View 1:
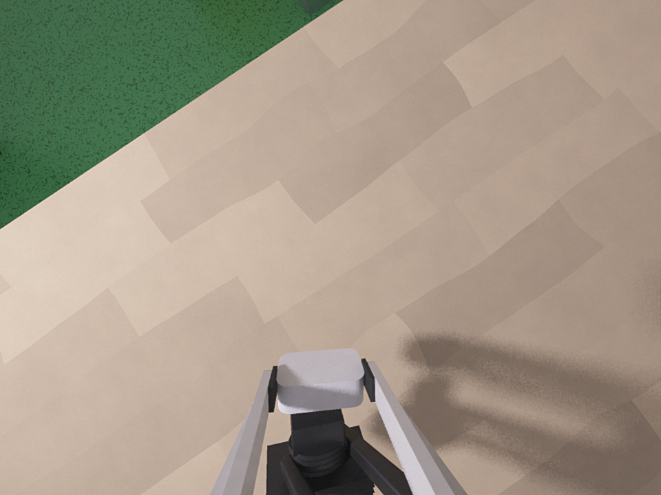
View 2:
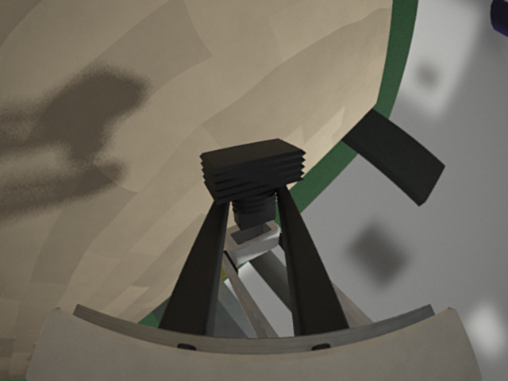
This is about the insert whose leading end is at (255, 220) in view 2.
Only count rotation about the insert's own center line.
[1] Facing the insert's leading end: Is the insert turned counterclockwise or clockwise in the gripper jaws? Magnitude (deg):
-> Clockwise, 26°

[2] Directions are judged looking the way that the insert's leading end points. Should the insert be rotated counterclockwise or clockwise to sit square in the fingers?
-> Clockwise
